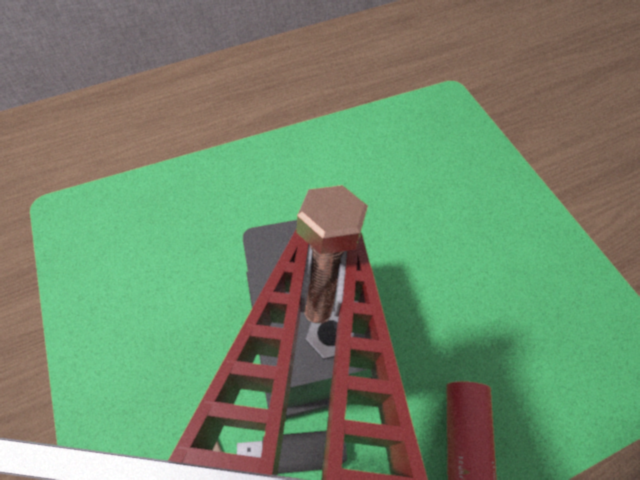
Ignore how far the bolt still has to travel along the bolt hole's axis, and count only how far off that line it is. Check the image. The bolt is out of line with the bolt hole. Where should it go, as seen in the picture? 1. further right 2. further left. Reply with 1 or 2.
1

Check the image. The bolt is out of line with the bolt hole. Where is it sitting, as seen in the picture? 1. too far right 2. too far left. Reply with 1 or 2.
2

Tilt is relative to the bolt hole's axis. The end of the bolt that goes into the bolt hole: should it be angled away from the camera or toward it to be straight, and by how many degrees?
Away from the camera, 7°

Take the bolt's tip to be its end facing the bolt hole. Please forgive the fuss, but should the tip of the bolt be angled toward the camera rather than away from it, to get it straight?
No

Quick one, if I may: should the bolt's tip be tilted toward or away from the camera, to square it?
Away
